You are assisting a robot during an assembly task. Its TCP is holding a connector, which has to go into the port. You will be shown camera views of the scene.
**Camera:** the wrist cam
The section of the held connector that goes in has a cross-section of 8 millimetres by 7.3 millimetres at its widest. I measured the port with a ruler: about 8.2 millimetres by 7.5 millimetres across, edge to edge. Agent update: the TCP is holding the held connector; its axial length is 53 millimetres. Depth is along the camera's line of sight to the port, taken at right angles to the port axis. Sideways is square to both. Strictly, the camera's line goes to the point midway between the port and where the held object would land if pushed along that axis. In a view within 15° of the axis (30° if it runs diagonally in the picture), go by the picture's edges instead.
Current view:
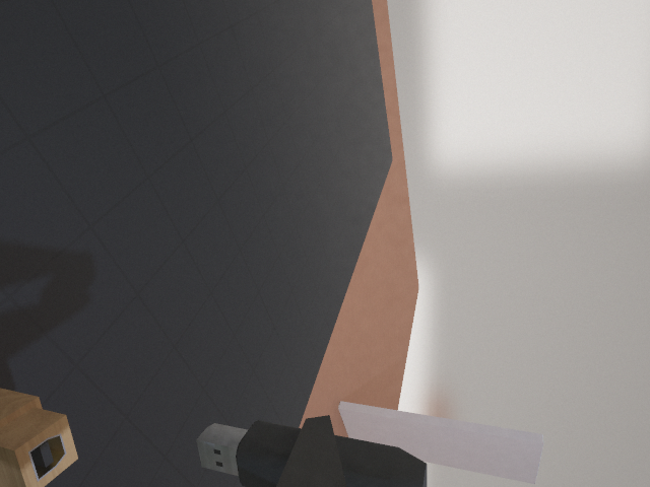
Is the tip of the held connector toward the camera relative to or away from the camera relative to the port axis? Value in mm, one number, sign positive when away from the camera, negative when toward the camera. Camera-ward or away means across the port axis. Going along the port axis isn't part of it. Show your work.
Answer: Tip at x=207, y=442, port at x=48, y=454
Gap along the axis ≈ 41.1 mm
Pushed straight in, it lands at x=87, y=414
Its miss has a component of 16.7 px away from the camera
Scale that way ≈ 2.94 px/mm
Offset = 16.7 / 2.94 = 5.7 mm
=> +5.7

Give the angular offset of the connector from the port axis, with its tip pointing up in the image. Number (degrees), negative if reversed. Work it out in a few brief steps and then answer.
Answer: Tip at x=207, y=442
30 mm back along its center line: x=320, y=467
If it were straight, that would be at x=319, y=468
The difference has a component of 1.0 px up in the image
At about 5.09 px/mm, that's 1.0 / 5.09 = 0.2 mm
Its tail end leans asin(0.2 / 30) = 0° that way
=> 0

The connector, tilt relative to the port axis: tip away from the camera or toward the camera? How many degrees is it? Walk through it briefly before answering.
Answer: Tip at x=207, y=442
30 mm back along its center line: x=320, y=467
If it were straight, that would be at x=319, y=468
The difference has a component of 1.0 px away from the camera
At about 1.48 px/mm, that's 1.0 / 1.48 = 0.7 mm
Its tail end leans asin(0.7 / 30) = 1° that way, so its tip points toward the camera
=> 1 deg toward

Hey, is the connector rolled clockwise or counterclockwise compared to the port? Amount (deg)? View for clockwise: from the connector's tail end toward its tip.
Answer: 1 deg counterclockwise
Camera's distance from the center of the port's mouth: 13.9 cm
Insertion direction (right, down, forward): [-0.93, -0.02, 0.36]
